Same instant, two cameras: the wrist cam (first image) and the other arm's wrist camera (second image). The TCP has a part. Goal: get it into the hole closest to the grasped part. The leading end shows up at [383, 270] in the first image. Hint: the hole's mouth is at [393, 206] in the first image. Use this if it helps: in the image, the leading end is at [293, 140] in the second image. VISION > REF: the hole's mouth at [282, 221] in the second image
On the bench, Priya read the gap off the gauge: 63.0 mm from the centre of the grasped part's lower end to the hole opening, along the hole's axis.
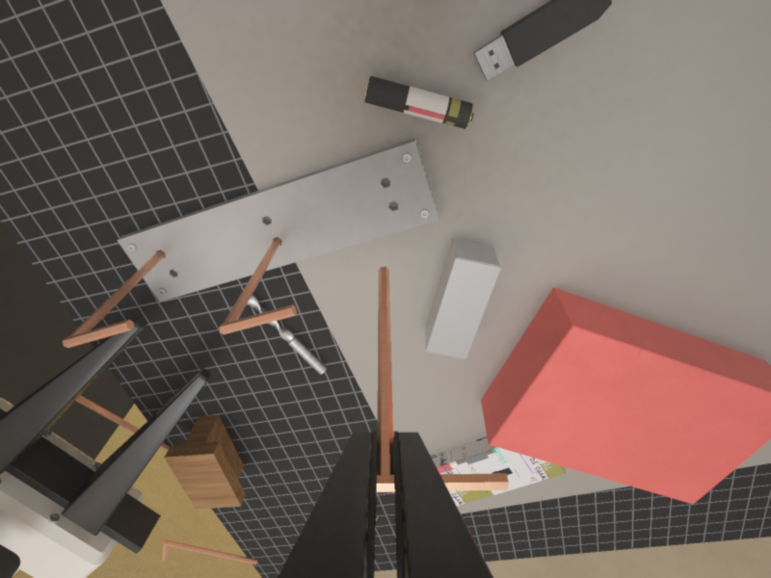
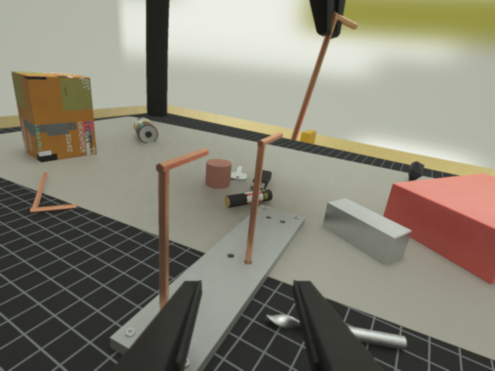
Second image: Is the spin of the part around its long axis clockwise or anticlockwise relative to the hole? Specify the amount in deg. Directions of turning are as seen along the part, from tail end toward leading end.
Can't tell exactly from this view: probably between 37 degrees clockwise and 7 degrees clockwise. A closer look or another angle would help.

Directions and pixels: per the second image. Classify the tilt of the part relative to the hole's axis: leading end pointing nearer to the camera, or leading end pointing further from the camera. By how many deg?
2 degrees further

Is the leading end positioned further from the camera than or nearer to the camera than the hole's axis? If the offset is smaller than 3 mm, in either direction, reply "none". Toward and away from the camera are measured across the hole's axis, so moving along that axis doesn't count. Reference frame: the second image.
none

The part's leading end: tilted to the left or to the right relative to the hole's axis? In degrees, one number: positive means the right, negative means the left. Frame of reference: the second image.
-9

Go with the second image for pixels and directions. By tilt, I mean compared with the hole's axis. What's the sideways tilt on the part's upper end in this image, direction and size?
Right, 9°
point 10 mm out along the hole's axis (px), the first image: [392, 214]
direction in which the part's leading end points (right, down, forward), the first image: [-0.01, -0.65, 0.76]
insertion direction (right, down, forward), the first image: [0.05, -0.52, 0.85]
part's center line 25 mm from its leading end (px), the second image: [305, 104]
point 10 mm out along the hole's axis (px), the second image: [284, 209]
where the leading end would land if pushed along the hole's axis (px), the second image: [280, 221]
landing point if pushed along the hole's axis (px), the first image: [391, 204]
